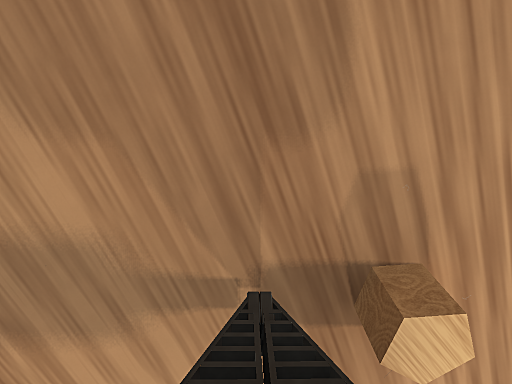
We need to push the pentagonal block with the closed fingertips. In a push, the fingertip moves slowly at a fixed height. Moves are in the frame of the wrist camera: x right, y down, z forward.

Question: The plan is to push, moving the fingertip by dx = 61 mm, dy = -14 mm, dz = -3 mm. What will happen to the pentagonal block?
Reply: It slides, and turns clockwise by about 15° (seen from above).

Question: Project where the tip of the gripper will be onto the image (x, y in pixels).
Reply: [389, 279]

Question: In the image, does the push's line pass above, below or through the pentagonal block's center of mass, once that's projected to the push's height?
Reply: Above it
